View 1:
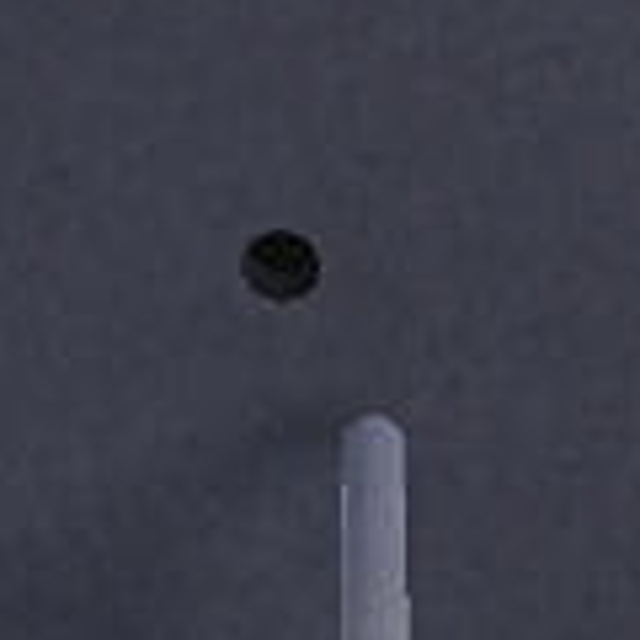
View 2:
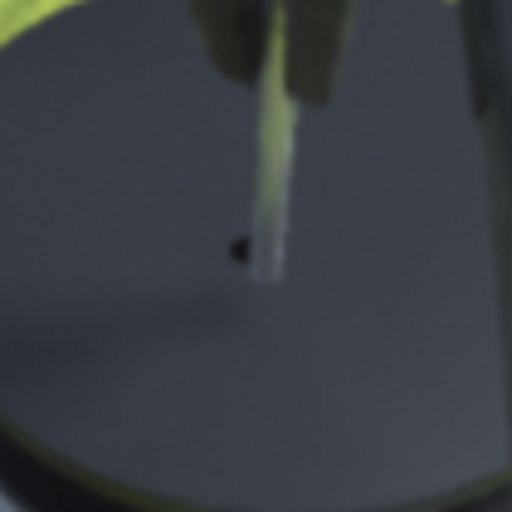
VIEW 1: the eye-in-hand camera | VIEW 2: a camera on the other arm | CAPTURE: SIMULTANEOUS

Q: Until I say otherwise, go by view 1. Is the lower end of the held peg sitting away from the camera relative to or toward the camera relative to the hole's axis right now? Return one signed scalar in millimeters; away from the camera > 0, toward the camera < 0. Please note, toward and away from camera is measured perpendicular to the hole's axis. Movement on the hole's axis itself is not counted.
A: +11.0
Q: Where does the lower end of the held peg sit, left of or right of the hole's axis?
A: right
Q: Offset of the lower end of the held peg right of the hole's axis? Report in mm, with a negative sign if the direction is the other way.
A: +8.3
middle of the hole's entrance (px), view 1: (281, 268)
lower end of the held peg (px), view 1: (373, 442)
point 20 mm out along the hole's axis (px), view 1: (272, 390)
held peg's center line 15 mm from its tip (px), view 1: (373, 542)
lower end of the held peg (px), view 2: (264, 273)
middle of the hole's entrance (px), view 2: (247, 249)
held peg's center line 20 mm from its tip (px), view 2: (271, 189)
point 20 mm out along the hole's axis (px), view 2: (252, 170)
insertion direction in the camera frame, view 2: [0.01, 0.79, 0.62]
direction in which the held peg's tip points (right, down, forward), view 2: [0.01, 0.79, 0.62]
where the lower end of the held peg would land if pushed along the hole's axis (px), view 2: (261, 308)
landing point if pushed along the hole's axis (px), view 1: (372, 387)
